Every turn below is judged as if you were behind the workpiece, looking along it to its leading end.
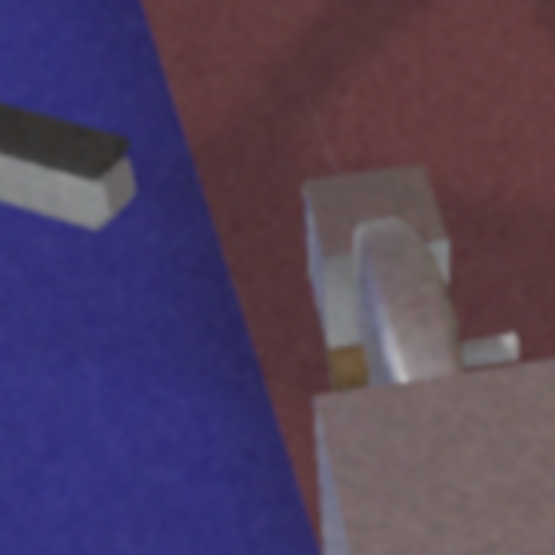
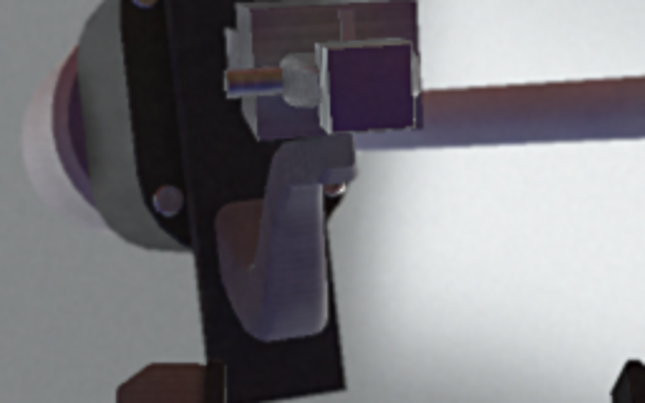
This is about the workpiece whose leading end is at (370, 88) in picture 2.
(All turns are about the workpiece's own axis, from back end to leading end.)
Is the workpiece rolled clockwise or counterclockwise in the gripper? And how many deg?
3 degrees counterclockwise
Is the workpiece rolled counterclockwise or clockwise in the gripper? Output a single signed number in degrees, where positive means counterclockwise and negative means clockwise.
3
